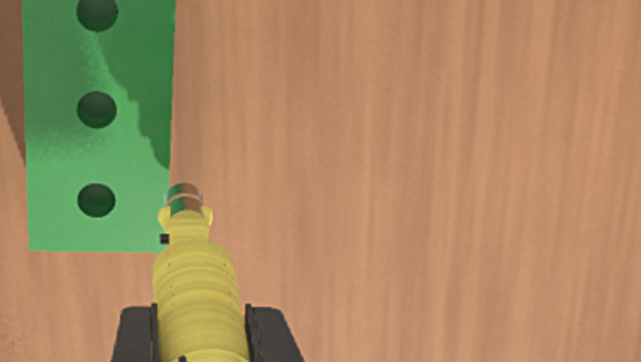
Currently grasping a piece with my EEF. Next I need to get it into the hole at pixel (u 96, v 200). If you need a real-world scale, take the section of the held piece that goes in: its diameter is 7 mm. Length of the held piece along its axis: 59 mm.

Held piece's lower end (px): (183, 196)
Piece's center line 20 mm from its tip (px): (192, 265)
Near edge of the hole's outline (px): (95, 183)
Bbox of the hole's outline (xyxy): [77, 183, 115, 217]
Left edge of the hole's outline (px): (77, 200)
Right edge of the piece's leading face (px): (199, 195)
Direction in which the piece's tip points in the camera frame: [-0.03, -0.58, 0.81]
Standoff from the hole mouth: 6 mm
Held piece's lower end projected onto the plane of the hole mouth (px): (181, 183)

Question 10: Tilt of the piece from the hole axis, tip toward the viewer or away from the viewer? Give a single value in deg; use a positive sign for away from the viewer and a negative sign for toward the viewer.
-10.2

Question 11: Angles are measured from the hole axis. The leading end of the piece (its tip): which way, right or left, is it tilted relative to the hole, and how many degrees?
Left, 1.8°

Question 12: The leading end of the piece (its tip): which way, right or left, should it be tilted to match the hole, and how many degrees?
Right, 1.8°

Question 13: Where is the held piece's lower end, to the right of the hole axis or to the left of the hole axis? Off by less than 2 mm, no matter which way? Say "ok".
Right

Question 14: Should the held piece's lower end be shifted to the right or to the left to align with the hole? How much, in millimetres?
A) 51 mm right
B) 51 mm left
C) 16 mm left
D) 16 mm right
C

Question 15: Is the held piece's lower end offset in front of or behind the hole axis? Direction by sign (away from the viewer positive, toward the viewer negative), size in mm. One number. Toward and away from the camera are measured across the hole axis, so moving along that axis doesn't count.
-3

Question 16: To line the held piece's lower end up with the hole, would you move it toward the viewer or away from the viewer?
Away
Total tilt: 10.3°
